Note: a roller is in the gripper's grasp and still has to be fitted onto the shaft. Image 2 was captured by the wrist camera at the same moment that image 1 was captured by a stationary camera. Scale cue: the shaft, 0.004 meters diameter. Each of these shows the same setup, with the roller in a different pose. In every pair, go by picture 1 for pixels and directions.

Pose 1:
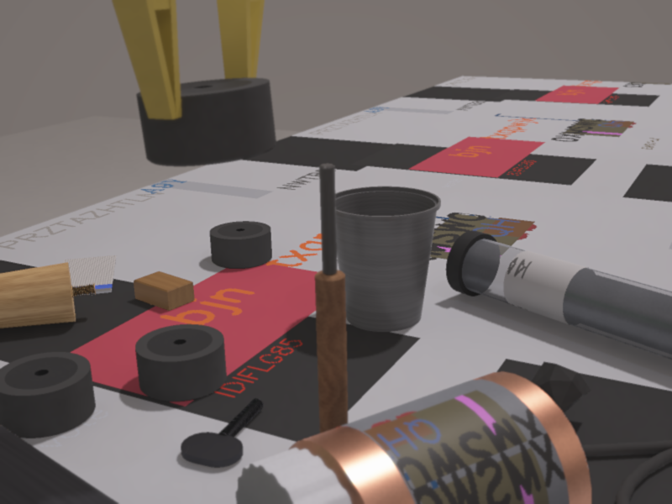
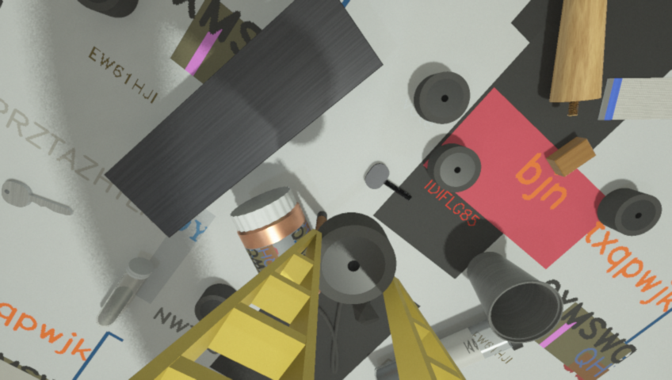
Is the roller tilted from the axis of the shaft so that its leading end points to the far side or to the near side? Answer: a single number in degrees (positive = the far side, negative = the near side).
-1
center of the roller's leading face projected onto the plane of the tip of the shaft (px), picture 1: [212, 157]
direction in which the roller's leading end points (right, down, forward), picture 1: [0.09, 0.95, 0.30]

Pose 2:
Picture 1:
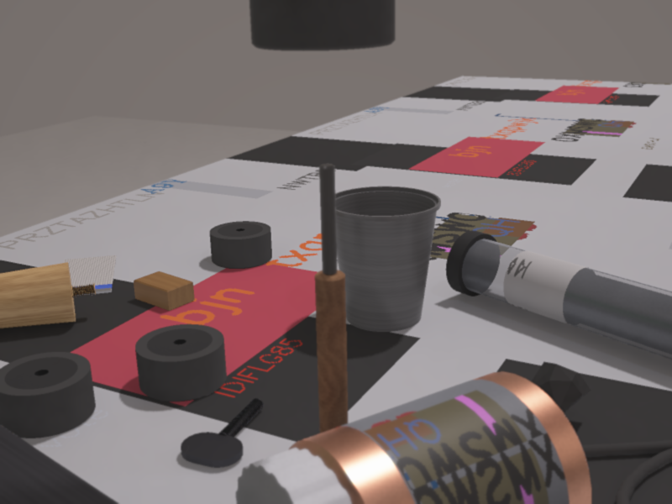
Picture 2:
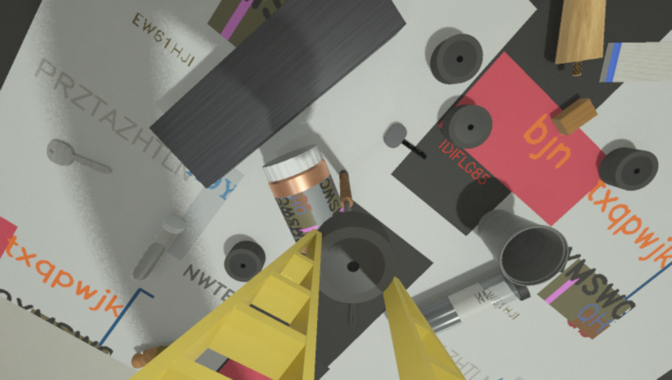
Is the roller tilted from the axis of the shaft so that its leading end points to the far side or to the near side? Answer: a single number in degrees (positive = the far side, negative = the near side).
0
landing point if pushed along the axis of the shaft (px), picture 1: [326, 164]
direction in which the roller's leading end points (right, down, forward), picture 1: [0.02, 0.95, 0.32]

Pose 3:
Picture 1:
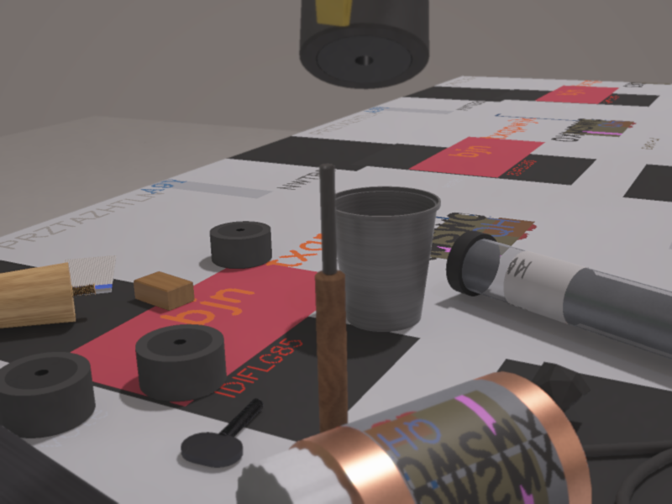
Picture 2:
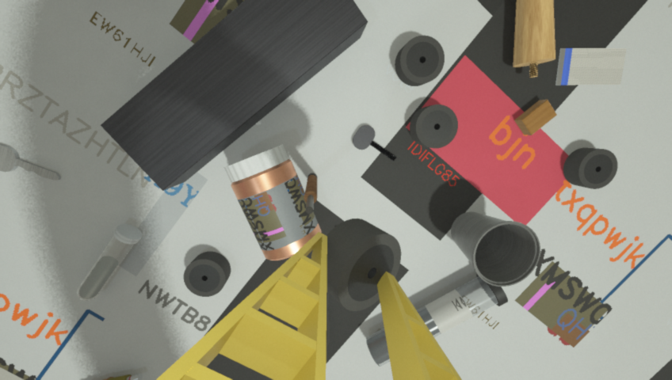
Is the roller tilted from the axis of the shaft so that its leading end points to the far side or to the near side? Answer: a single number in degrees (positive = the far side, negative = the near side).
-35
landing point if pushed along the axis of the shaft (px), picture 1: [365, 148]
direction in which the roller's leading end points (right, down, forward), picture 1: [-0.02, 0.96, -0.28]

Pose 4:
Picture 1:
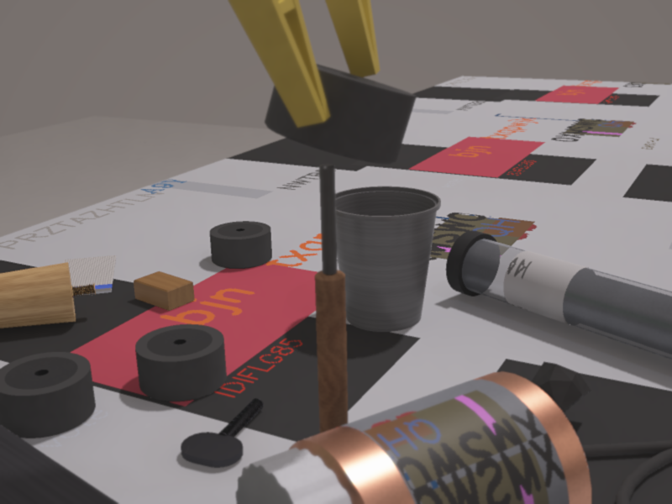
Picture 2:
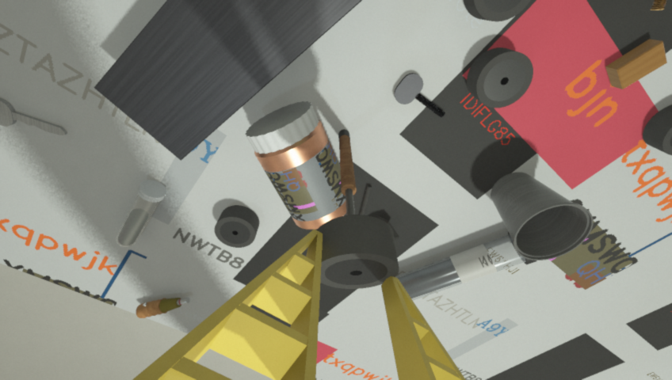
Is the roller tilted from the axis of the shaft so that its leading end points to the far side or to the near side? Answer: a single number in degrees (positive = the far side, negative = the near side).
-4
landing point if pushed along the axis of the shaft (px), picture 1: [330, 164]
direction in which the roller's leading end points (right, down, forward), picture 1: [-0.28, 0.93, 0.24]
